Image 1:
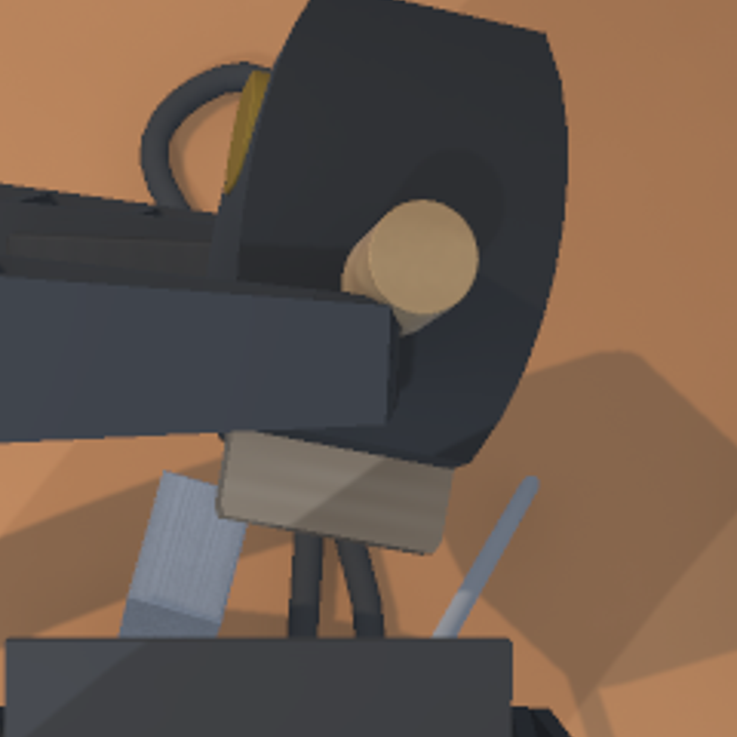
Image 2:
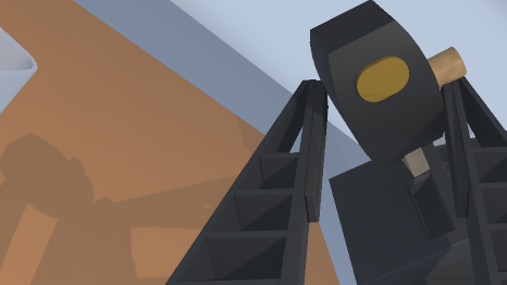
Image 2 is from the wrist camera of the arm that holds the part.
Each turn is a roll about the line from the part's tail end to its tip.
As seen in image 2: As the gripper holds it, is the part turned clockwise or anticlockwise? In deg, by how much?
19 degrees anticlockwise

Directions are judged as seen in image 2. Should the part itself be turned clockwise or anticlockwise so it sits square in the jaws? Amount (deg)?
19 degrees clockwise

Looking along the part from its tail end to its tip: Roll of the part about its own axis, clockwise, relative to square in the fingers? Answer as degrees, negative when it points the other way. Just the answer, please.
-19

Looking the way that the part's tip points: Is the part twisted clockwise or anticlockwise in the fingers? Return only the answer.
Anticlockwise

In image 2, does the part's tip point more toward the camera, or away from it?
Away
